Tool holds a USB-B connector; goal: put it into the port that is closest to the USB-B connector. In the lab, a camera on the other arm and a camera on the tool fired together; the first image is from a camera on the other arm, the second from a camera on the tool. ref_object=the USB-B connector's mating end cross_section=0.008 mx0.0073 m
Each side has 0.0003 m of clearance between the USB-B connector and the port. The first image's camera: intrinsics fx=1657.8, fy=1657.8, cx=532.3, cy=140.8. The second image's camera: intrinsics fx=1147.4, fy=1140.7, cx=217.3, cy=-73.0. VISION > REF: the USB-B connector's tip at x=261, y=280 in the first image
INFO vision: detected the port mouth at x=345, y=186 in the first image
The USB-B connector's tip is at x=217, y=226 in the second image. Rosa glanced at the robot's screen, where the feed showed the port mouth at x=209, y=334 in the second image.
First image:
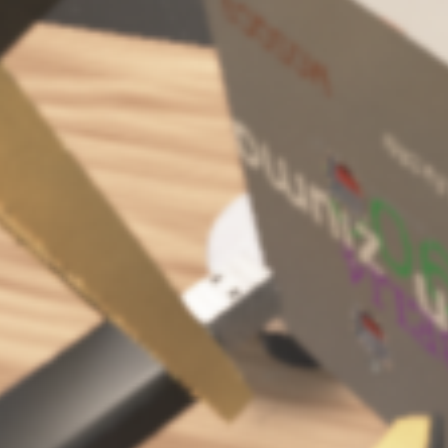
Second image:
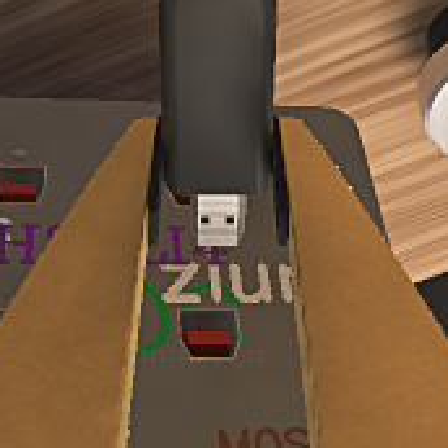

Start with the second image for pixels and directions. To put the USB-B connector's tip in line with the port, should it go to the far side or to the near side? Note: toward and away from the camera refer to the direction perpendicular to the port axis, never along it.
near side

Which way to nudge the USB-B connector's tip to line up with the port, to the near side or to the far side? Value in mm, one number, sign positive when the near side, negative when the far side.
7

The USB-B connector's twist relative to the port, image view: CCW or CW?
CW

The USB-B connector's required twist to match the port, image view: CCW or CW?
CCW
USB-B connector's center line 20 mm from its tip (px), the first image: x=143, y=366
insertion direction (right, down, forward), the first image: [0.76, -0.44, 0.47]
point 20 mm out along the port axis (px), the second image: x=228, y=247
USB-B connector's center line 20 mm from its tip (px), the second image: x=217, y=129
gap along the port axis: 15 mm
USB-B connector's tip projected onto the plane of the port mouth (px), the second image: x=204, y=290
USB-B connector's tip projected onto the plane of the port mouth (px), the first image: x=352, y=228
